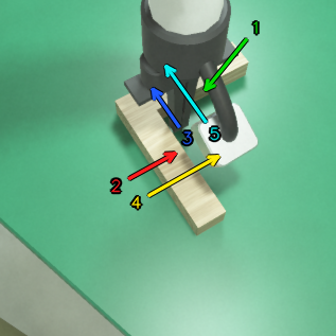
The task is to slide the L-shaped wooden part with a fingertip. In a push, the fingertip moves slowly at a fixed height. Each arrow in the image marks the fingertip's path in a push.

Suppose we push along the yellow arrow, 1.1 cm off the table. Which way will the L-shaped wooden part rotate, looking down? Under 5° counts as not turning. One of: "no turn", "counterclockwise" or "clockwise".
counterclockwise
